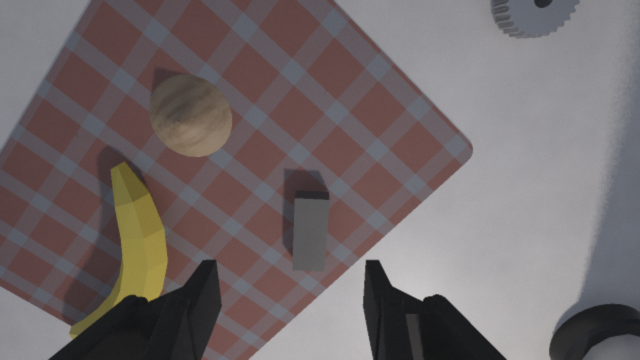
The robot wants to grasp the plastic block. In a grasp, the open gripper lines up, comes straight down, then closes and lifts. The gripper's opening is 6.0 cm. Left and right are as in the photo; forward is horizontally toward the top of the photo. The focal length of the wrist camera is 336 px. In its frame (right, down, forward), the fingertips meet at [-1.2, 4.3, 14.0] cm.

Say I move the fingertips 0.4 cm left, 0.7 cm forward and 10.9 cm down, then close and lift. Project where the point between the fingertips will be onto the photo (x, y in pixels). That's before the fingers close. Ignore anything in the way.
[296, 177]

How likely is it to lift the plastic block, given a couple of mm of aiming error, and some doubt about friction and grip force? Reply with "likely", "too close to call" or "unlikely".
unlikely

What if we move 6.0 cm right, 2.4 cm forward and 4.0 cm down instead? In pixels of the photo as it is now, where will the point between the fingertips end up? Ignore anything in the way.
[415, 191]

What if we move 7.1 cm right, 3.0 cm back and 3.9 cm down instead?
[426, 281]

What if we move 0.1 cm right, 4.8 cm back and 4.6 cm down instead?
[301, 301]

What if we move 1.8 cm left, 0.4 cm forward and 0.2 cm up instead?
[247, 279]

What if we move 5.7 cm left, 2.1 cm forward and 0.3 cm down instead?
[148, 235]

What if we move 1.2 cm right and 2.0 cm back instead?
[320, 321]

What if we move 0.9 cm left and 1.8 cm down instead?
[274, 259]
